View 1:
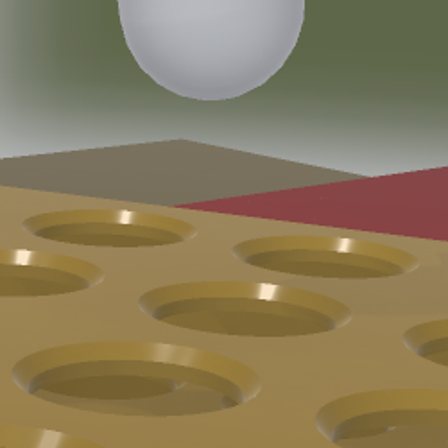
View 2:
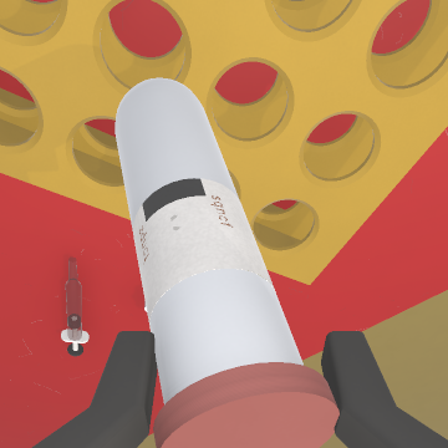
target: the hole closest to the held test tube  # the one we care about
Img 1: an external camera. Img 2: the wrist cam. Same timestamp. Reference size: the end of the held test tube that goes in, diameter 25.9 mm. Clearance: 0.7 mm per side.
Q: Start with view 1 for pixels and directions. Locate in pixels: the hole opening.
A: (244, 307)

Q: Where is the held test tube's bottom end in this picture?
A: (221, 97)

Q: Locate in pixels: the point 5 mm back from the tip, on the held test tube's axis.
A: (217, 61)

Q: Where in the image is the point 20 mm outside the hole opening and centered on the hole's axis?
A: (254, 170)

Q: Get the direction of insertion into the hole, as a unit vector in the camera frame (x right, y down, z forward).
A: [-0.03, 0.94, 0.34]

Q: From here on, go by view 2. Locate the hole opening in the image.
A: (142, 51)

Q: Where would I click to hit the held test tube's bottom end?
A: (155, 108)

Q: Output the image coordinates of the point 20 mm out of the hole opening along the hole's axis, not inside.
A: (139, 80)

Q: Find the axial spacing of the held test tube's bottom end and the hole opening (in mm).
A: 29.6

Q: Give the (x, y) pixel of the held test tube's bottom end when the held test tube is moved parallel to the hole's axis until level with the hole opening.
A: (159, 64)

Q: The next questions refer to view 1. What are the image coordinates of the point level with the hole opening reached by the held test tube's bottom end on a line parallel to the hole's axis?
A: (208, 299)

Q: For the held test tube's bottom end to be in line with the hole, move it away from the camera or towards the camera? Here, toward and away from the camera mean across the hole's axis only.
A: Towards

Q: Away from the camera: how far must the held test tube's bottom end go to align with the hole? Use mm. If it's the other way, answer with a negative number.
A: -3.0

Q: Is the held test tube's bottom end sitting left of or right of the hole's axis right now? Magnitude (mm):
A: 5.3 mm left

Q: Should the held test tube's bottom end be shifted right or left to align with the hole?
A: Right

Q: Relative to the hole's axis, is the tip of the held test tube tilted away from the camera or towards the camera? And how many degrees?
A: 0 deg

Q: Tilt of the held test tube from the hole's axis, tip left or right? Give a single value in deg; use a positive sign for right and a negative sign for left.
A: 10

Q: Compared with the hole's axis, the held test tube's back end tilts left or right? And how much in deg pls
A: 10 deg left

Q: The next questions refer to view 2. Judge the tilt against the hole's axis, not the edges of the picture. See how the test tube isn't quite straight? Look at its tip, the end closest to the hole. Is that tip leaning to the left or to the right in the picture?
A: Left
